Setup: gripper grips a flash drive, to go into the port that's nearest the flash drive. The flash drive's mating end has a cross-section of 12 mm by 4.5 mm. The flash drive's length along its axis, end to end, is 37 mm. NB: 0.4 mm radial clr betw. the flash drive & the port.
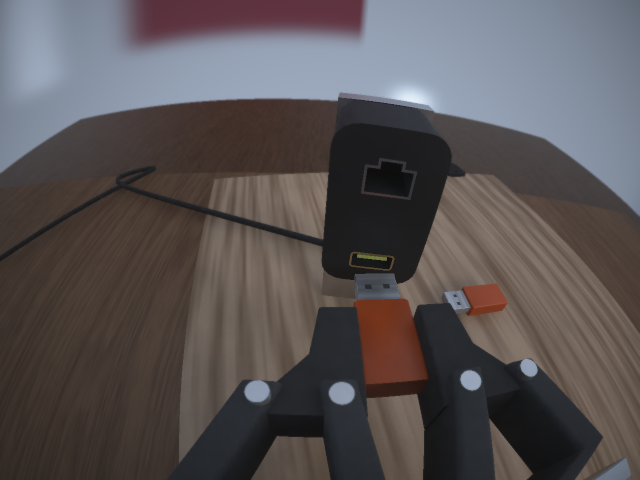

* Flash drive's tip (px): (373, 278)
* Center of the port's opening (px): (371, 261)
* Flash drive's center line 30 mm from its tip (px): (389, 364)
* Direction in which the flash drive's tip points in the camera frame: [0.00, -0.58, 0.81]
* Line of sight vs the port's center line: 43°
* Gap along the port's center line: 6 mm
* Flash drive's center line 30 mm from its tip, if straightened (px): (373, 368)
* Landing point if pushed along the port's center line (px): (373, 264)
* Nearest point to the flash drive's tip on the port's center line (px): (371, 275)
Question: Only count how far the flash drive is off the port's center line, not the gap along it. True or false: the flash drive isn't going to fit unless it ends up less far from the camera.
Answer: True
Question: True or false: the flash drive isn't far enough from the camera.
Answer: False
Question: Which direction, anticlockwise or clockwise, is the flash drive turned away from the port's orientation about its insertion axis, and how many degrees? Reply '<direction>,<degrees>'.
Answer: anticlockwise,3
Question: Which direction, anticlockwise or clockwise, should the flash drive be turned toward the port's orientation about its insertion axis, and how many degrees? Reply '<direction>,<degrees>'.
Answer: clockwise,3
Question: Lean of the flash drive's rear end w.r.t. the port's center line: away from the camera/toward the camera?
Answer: Toward
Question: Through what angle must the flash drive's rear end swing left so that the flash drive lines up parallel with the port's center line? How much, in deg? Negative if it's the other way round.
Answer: +7
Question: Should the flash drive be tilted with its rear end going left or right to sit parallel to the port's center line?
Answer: Left
